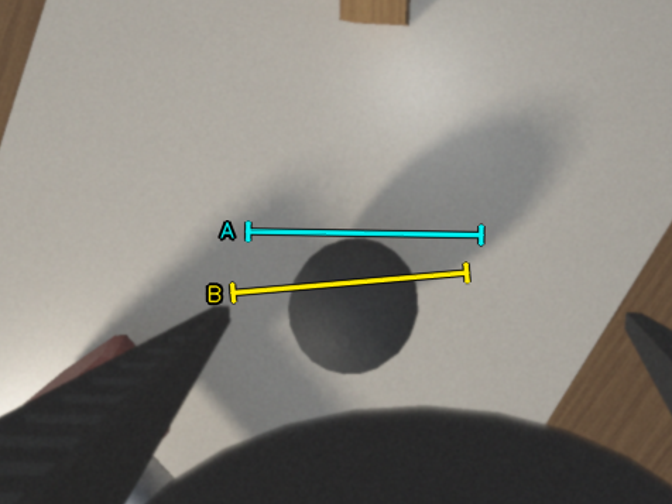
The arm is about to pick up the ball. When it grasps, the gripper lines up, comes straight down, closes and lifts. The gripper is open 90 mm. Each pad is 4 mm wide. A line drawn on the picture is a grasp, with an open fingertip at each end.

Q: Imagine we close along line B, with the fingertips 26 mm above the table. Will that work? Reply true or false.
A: true
